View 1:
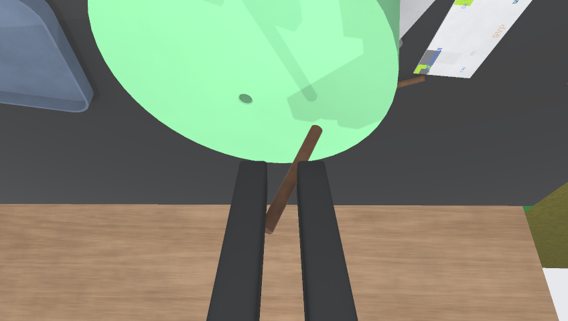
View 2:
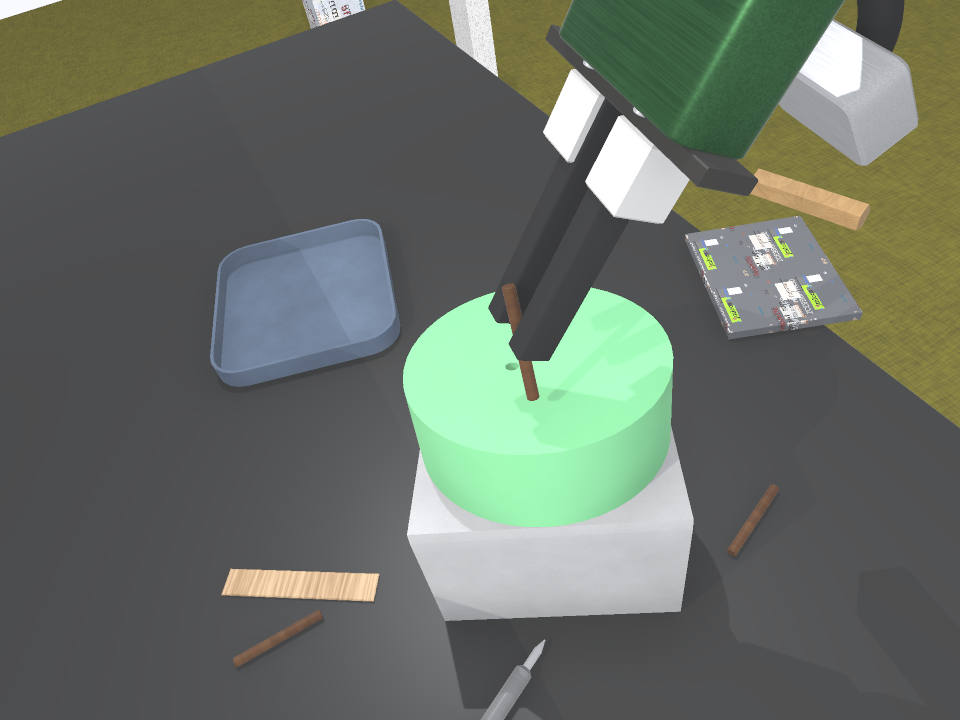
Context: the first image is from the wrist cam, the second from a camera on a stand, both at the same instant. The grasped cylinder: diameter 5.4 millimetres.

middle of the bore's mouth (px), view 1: (245, 99)
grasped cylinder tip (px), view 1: (317, 128)
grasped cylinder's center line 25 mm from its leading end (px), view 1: (294, 173)
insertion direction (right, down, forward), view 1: [0.20, -0.83, 0.53]
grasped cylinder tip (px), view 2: (533, 398)
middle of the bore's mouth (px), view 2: (512, 365)
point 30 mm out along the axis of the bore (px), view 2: (504, 313)
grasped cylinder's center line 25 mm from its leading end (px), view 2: (521, 346)
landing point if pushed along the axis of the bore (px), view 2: (535, 411)
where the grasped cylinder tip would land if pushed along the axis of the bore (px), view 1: (319, 115)
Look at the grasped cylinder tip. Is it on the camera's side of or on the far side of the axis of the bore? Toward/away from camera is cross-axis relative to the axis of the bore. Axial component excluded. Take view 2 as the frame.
camera's side
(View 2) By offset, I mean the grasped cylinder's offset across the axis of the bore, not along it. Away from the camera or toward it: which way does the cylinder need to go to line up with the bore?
away
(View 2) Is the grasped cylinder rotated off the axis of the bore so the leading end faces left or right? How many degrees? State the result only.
4.4° right
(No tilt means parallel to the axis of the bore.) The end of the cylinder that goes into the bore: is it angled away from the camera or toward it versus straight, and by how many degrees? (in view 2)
Toward the camera, 12.4°
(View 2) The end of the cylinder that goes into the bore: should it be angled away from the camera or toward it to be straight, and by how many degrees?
Away from the camera, 12.4°
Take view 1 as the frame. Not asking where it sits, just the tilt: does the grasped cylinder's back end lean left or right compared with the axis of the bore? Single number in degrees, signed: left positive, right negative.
+12.9
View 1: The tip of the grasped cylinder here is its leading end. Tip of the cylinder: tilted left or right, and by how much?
Right by 12.9°
